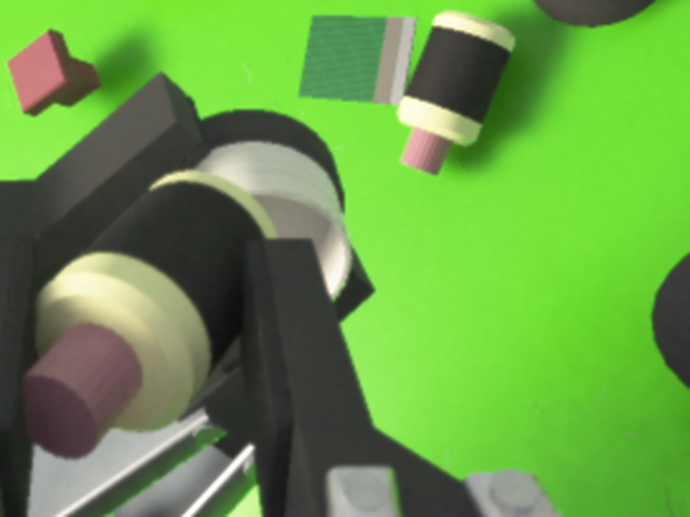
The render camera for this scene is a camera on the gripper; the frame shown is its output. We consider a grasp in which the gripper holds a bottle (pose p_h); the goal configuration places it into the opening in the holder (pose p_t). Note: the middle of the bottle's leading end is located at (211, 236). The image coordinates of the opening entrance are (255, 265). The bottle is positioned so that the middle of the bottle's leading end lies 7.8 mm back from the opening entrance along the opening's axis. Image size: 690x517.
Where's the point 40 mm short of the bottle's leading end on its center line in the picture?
(88, 378)
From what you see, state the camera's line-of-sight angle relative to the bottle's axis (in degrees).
37°
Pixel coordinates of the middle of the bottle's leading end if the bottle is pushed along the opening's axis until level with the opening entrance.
(208, 206)
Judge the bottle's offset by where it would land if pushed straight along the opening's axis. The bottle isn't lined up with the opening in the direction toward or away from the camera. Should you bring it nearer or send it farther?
Farther
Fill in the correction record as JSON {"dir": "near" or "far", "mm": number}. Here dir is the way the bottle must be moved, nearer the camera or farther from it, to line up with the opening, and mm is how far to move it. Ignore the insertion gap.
{"dir": "far", "mm": 14.2}
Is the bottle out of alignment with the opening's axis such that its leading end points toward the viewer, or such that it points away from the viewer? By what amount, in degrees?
away, 13°
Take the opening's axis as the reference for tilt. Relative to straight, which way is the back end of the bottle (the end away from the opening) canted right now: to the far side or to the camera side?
Camera side
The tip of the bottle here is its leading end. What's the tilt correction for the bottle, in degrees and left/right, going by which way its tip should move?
26° left
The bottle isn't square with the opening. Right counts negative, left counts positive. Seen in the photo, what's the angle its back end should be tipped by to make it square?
-26°
